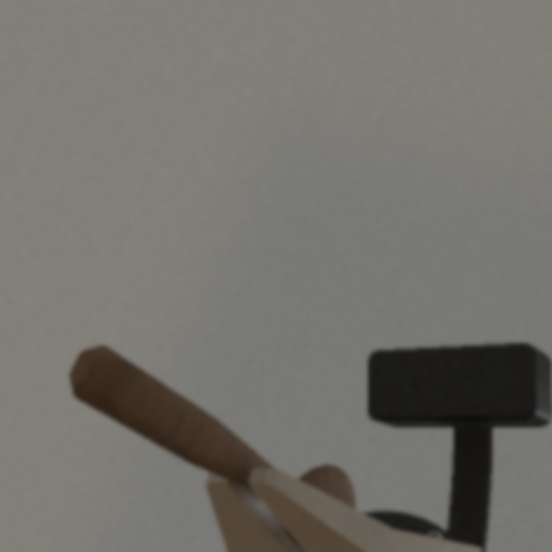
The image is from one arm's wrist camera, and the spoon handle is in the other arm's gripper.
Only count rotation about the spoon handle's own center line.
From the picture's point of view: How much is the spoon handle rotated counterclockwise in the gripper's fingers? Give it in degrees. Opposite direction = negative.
-21
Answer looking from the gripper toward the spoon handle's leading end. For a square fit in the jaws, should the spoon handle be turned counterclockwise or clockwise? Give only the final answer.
Clockwise
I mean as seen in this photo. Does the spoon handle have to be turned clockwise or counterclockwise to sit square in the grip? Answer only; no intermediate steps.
Counterclockwise
